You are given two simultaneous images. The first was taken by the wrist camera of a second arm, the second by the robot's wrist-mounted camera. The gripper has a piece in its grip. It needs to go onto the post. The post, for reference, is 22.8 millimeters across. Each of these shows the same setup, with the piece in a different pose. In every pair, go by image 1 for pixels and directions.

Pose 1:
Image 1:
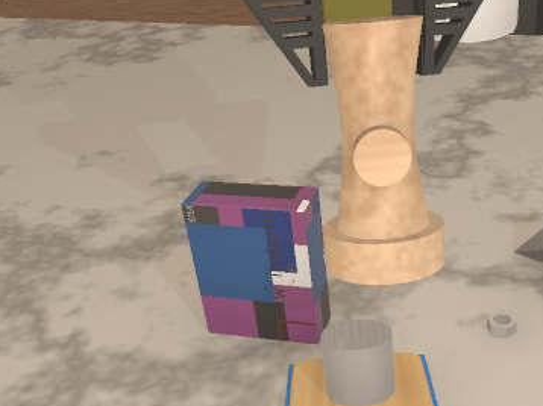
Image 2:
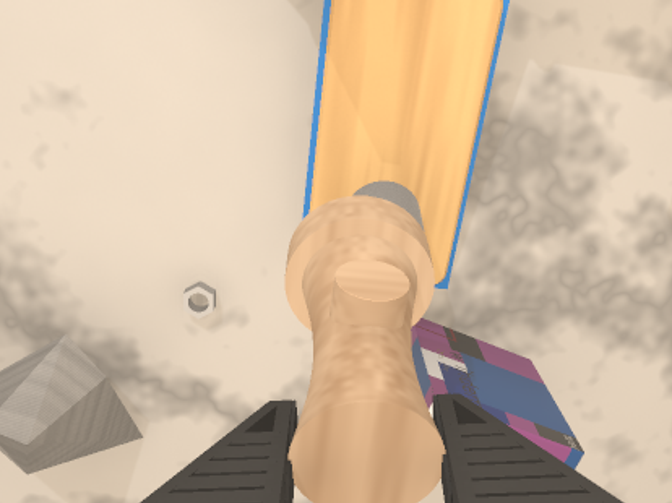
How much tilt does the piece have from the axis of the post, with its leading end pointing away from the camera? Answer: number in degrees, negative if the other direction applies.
0
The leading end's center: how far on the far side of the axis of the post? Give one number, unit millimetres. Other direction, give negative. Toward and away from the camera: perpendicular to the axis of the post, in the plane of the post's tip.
-11.4
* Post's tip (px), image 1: (356, 333)
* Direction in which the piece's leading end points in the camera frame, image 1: [0.08, 0.92, 0.37]

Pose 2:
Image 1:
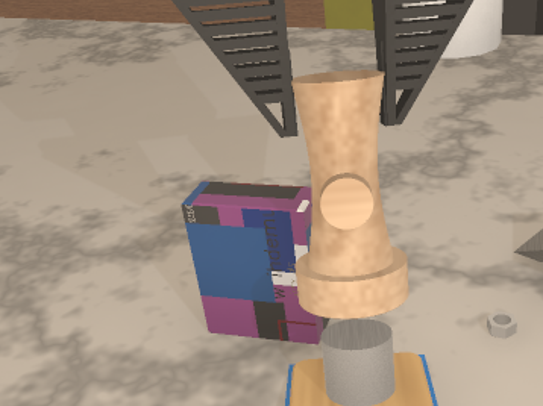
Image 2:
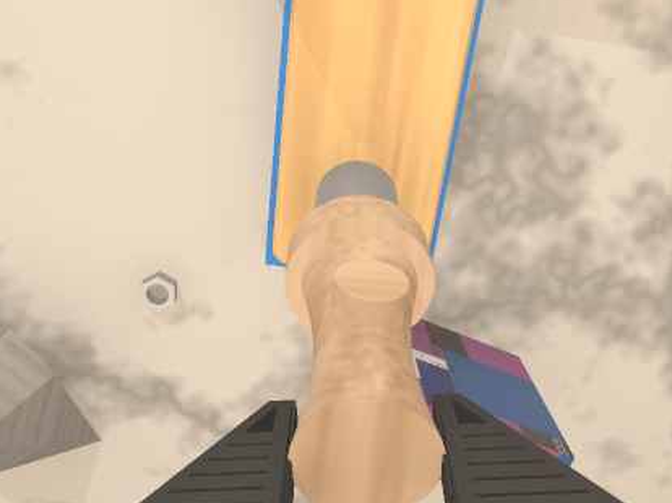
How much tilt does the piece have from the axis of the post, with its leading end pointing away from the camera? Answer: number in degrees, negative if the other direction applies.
0
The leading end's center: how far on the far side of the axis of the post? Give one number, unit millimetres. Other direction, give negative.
0.0
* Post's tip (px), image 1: (356, 333)
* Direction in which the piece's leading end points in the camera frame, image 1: [0.08, 0.92, 0.37]
